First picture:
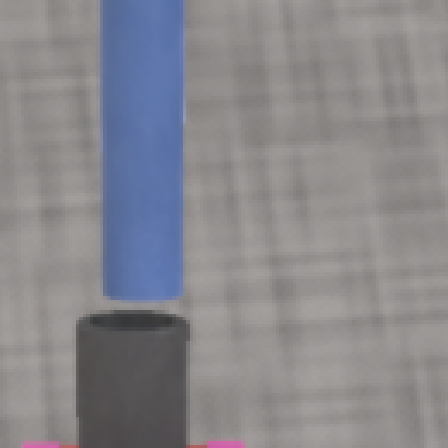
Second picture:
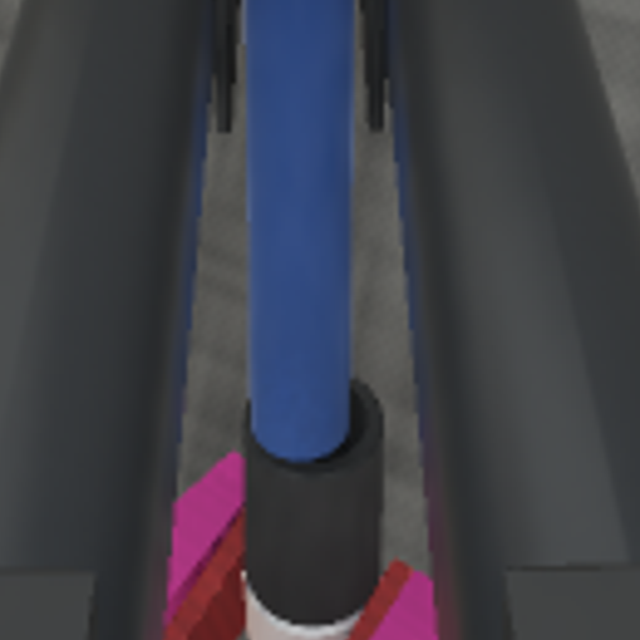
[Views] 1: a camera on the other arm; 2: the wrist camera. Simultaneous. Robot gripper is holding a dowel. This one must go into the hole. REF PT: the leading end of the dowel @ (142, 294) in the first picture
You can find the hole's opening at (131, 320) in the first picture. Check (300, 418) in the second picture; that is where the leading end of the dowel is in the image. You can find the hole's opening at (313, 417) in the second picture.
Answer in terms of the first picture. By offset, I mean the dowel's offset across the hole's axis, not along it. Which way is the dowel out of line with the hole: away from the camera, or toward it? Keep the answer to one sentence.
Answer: It is out of line toward the camera.
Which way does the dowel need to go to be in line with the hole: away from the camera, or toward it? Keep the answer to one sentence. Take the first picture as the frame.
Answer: It needs to go away from the camera.
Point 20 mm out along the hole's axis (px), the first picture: (131, 130)
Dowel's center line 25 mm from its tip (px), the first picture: (141, 44)
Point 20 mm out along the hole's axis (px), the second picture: (314, 227)
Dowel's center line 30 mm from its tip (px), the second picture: (300, 114)
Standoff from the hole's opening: 3.4 mm
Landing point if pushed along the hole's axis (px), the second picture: (300, 450)
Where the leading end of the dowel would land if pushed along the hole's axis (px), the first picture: (142, 326)
